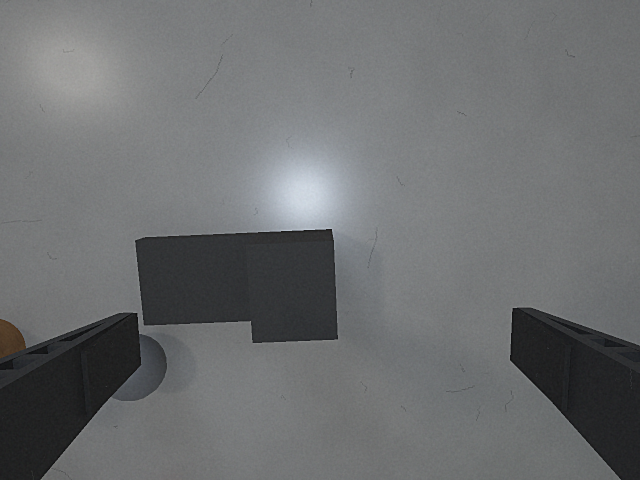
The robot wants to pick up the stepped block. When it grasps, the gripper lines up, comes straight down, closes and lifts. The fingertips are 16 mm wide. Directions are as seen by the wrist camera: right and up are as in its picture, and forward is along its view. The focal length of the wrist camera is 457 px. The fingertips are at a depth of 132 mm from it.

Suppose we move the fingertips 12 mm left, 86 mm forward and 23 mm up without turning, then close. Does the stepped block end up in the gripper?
Yes

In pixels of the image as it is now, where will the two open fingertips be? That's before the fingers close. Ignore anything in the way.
(185, 250) and (409, 247)

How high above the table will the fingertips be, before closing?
23 mm
